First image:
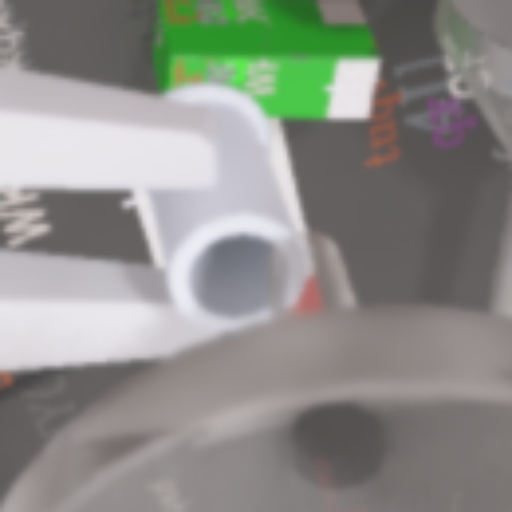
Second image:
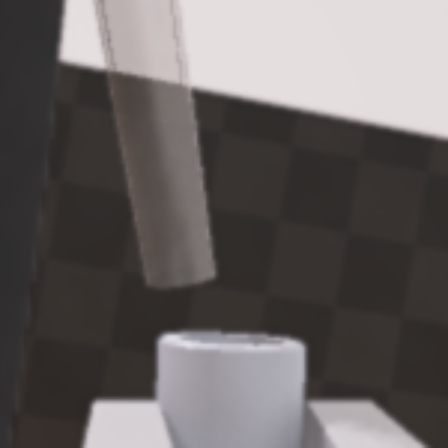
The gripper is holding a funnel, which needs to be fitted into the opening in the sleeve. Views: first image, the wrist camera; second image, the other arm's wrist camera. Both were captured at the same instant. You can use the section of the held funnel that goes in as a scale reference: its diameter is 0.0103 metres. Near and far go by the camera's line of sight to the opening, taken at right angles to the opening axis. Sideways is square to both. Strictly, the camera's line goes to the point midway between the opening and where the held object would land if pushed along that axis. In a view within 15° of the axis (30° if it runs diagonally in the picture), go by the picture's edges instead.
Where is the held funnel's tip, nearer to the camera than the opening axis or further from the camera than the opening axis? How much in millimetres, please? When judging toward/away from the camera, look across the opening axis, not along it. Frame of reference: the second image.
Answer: further, 5.7 mm
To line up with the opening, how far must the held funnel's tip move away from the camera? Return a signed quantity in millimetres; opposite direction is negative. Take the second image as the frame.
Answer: -5.7
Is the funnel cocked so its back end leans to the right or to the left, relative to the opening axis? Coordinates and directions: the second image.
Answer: left
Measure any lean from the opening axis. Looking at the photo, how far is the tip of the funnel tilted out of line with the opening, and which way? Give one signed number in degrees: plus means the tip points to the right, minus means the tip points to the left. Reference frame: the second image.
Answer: 10°
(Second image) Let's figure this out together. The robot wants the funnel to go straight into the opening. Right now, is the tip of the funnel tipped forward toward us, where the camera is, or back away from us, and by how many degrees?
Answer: Back away from us, 9 degrees.
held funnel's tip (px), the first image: (304, 265)
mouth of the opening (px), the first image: (238, 276)
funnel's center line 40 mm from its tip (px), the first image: (334, 436)
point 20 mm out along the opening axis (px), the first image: (269, 379)
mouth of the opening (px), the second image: (231, 340)
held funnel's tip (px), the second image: (180, 279)
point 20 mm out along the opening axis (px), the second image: (235, 167)
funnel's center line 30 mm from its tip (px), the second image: (141, 33)
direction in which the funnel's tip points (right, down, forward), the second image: [0.17, 0.98, 0.11]
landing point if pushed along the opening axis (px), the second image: (179, 333)
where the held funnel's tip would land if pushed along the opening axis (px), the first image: (293, 234)
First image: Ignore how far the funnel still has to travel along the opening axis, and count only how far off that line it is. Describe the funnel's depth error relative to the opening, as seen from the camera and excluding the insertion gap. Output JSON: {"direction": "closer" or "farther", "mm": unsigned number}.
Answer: {"direction": "closer", "mm": 3.3}
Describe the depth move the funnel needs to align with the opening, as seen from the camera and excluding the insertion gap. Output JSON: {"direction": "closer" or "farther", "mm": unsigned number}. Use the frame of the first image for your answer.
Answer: {"direction": "farther", "mm": 3.3}
